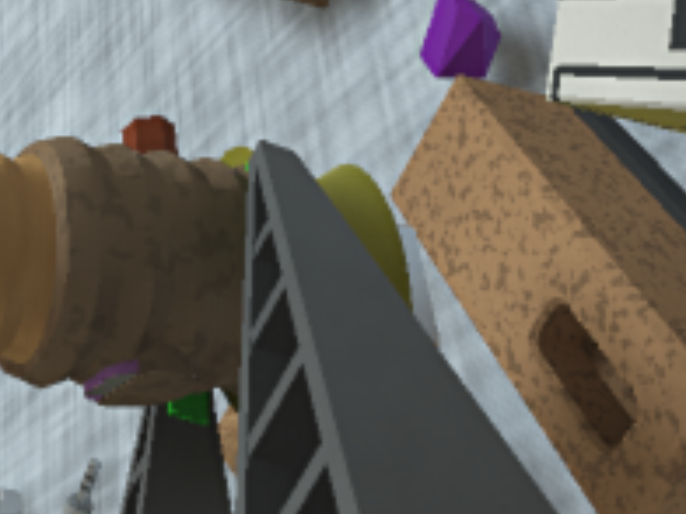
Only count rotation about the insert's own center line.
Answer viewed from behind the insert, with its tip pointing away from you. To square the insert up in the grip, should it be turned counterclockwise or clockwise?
counterclockwise
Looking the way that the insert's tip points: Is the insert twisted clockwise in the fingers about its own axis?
yes
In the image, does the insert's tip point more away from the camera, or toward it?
away
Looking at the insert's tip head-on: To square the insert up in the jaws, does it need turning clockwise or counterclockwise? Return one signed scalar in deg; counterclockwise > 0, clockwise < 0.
-27
